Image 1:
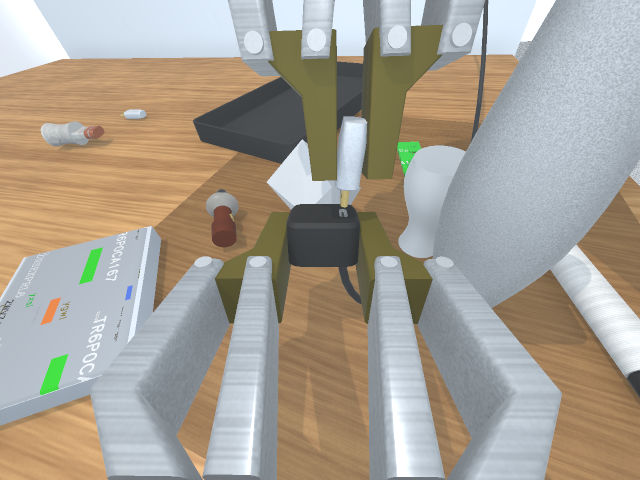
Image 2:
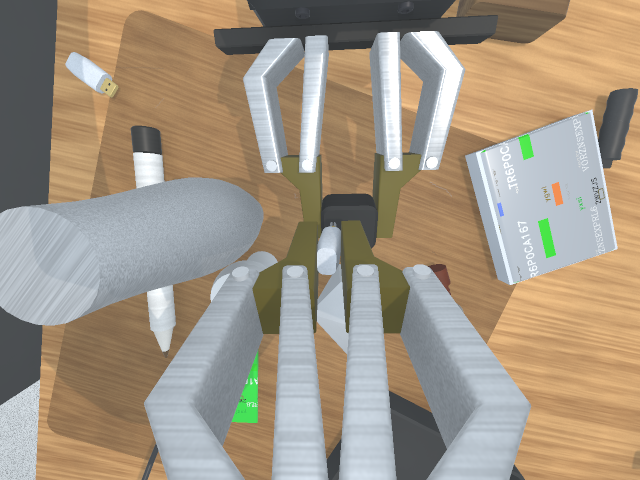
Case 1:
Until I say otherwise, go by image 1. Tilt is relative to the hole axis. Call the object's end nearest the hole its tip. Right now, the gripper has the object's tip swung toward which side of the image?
Left
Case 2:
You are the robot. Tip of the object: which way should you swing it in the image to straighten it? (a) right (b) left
a
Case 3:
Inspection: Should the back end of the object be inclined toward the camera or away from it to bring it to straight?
The back end should be inclined 9° away from the camera.
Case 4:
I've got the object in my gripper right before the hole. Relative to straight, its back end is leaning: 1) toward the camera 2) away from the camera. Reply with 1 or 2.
1
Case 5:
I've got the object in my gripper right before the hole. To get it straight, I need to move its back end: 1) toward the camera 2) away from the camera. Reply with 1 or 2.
2
